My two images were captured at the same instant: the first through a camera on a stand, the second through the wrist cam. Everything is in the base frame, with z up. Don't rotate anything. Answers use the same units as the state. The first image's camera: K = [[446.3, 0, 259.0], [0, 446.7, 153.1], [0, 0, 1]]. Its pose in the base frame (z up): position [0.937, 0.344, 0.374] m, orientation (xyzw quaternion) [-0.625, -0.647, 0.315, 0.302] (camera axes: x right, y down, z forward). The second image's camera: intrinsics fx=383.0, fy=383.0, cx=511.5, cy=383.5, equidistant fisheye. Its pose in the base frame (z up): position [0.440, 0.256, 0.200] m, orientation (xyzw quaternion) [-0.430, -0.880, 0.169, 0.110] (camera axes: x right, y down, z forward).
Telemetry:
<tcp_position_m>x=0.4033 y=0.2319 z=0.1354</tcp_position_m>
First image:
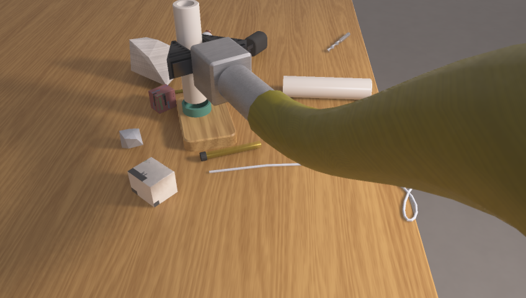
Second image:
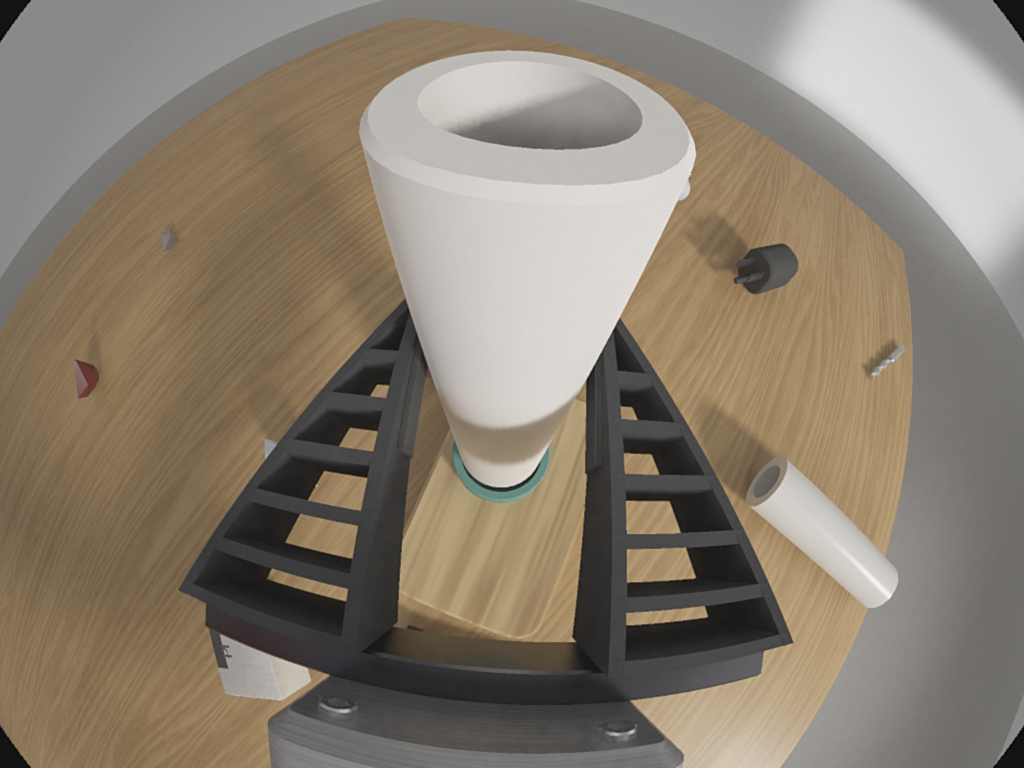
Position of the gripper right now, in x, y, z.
x=0.4033 y=0.2319 z=0.1354
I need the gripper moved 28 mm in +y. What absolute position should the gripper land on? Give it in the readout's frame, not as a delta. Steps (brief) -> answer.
Now at x=0.4033 y=0.2319 z=0.1354
Move by x=0.0000 y=0.0280 z=0.0000
x: 0.4033 + 0.0000 = 0.4033
y: 0.2319 + 0.0280 = 0.2599
z: 0.1354 + 0.0000 = 0.1354
Answer: x=0.4033 y=0.2599 z=0.1354
